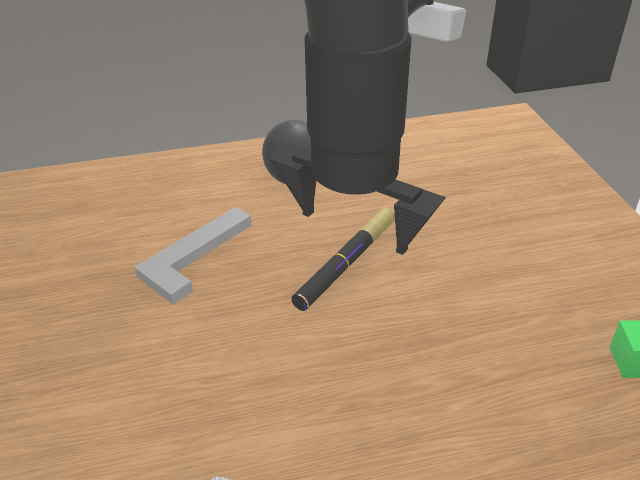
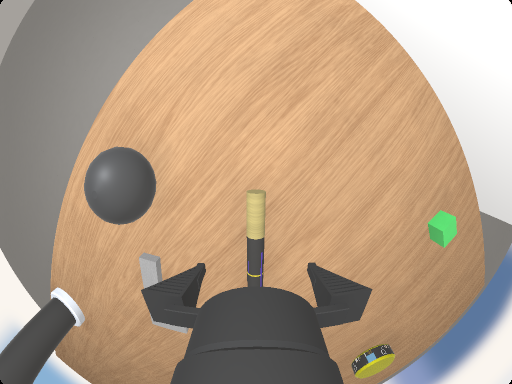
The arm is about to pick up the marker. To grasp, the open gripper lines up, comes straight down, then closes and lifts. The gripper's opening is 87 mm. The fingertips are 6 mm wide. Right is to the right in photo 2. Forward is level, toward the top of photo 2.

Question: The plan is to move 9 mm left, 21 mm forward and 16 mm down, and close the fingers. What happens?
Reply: It slips out as the fingers close.

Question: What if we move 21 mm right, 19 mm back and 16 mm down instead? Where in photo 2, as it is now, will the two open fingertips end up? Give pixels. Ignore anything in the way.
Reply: (232, 275) and (321, 272)

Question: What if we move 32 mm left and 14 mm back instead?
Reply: (174, 276) and (269, 281)
